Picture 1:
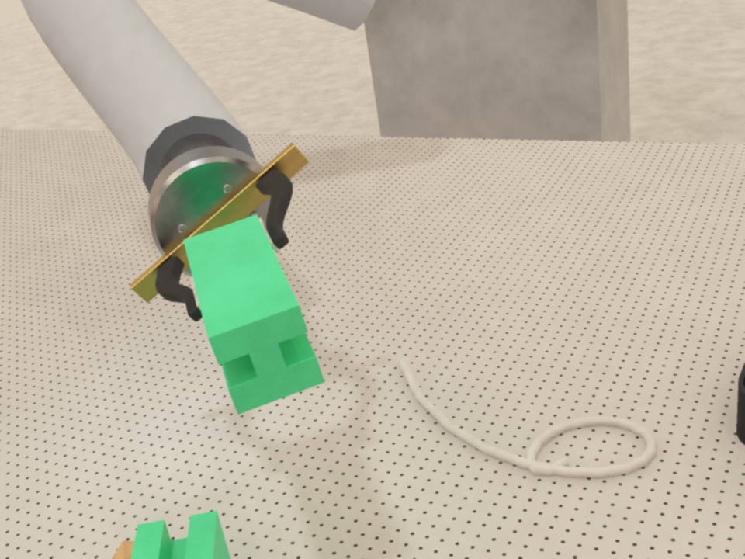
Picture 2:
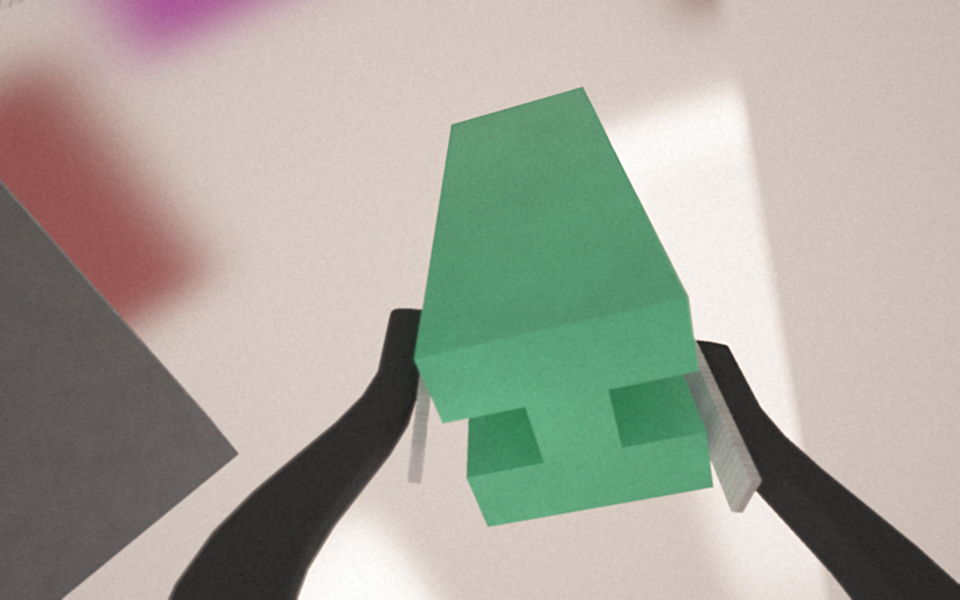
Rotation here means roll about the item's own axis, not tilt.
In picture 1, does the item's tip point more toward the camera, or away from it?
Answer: toward
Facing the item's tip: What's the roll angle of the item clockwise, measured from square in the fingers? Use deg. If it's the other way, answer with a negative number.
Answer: 24
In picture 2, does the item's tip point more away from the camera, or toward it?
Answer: away
